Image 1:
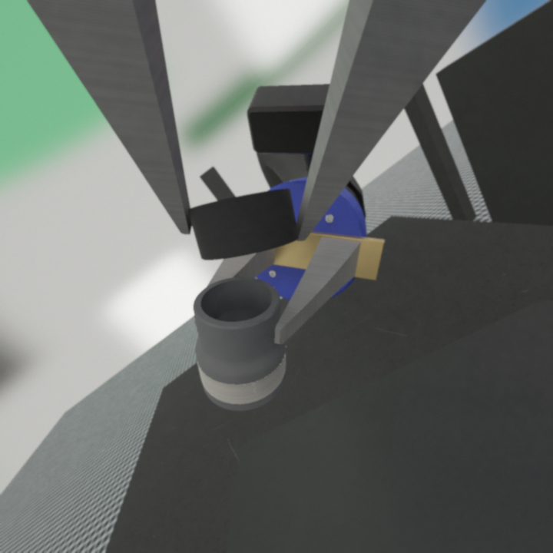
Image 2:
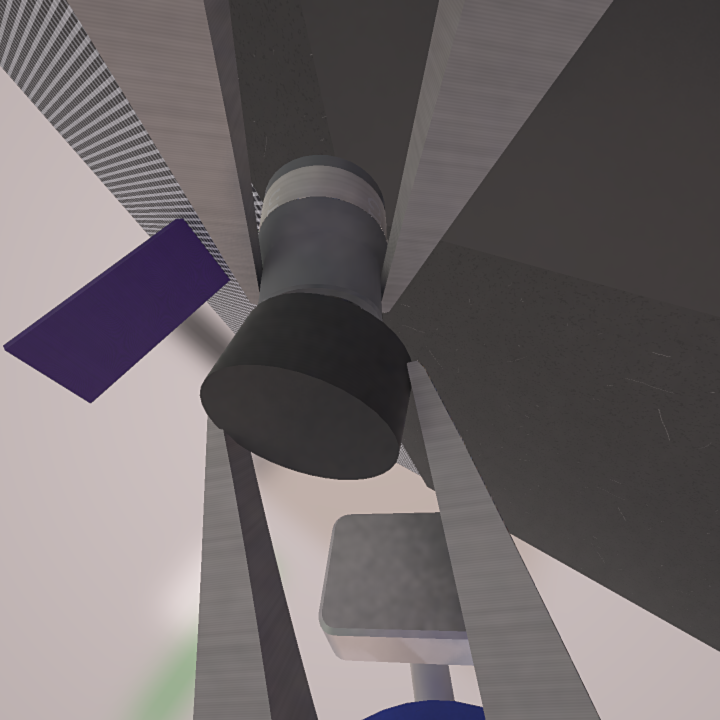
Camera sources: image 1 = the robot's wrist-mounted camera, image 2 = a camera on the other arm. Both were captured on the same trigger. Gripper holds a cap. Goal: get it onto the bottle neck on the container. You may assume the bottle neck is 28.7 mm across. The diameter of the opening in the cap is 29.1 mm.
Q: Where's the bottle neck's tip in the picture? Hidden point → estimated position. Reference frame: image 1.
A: (237, 298)

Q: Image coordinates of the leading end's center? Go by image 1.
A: (250, 247)

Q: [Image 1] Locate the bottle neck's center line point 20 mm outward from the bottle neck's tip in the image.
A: (231, 242)

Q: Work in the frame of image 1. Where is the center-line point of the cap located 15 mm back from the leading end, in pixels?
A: (240, 201)

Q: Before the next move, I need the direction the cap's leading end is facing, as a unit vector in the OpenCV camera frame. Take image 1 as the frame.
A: [0.20, 0.95, 0.25]

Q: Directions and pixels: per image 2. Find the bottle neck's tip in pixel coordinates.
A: (320, 325)

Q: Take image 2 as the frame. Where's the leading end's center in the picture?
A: (327, 362)

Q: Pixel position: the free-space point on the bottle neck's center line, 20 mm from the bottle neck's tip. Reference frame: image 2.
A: (317, 407)

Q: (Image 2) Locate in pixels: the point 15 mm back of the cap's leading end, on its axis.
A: (299, 430)

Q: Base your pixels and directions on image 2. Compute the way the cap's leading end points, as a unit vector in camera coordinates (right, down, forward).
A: [0.23, -0.74, 0.64]

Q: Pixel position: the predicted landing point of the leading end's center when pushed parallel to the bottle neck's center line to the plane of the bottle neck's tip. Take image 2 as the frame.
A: (329, 300)

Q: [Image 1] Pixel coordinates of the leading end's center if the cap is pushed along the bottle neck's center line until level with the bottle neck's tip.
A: (252, 283)

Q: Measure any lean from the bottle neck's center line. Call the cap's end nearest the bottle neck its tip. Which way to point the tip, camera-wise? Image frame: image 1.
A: Away from the camera.

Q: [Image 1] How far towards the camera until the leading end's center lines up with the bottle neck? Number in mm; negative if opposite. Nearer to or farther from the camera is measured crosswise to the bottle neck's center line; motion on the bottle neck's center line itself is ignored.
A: 8

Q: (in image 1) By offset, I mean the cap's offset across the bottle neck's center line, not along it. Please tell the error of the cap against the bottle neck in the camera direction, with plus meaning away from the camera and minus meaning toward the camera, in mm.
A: +8 mm

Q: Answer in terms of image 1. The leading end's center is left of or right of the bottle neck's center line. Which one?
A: right

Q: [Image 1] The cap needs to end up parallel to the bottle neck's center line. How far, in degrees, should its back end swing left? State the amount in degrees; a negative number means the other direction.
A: -9
